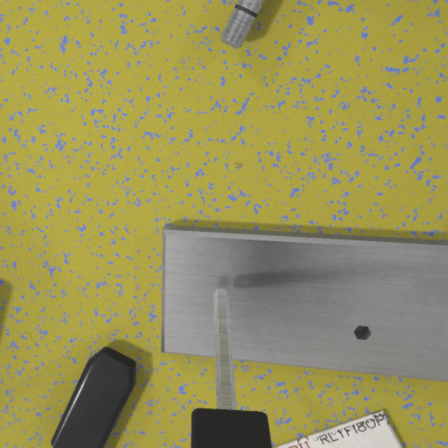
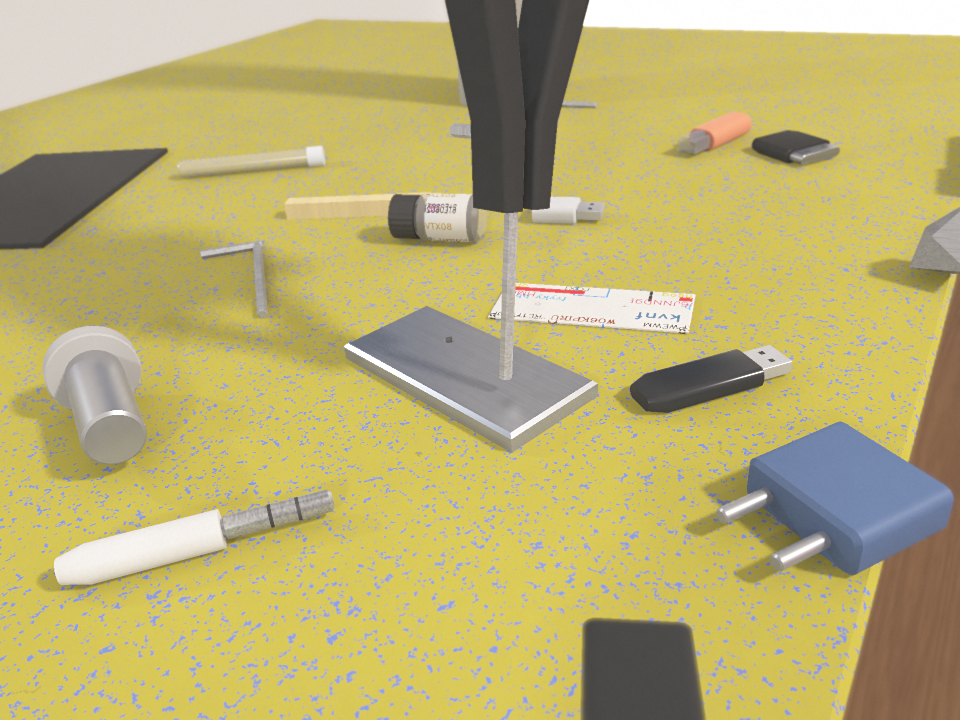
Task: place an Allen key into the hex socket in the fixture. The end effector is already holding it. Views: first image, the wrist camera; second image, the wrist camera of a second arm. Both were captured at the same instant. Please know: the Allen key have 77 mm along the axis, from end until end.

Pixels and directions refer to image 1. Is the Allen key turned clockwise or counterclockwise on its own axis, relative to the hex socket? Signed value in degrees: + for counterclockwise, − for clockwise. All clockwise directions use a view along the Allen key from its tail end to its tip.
0.0

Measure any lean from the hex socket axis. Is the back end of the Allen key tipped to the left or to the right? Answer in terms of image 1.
right

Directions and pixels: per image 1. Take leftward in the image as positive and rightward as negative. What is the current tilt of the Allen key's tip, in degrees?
3.5°

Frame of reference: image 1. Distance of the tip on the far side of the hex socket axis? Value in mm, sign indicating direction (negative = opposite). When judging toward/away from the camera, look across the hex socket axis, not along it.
-17

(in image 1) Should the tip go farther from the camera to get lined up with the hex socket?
Yes

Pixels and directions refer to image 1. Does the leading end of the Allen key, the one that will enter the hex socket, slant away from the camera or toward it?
toward

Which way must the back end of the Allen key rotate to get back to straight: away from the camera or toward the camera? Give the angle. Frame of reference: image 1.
Toward the camera, 13.8°
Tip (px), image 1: [220, 293]
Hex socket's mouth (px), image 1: [362, 332]
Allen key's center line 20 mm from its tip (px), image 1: [223, 338]
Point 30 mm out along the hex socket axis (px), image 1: [382, 388]
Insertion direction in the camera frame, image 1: [0.23, -0.24, 0.94]
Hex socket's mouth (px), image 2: [449, 339]
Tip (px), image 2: [505, 378]
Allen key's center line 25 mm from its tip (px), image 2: [508, 301]
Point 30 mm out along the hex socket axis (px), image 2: [441, 263]
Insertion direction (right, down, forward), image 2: [0.08, 0.85, 0.52]
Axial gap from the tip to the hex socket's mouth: 5 mm
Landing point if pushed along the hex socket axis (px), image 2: [506, 391]
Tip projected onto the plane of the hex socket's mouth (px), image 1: [221, 287]
